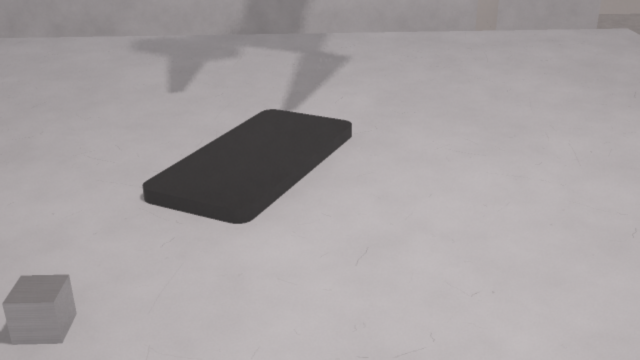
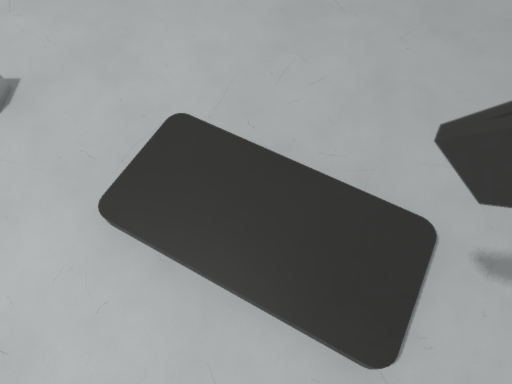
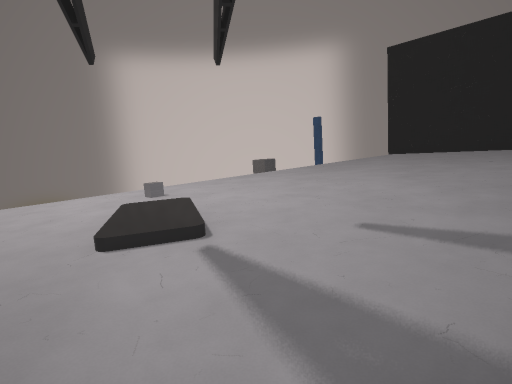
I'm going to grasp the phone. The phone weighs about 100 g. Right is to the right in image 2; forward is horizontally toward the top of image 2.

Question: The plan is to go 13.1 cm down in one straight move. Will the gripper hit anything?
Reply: Yes
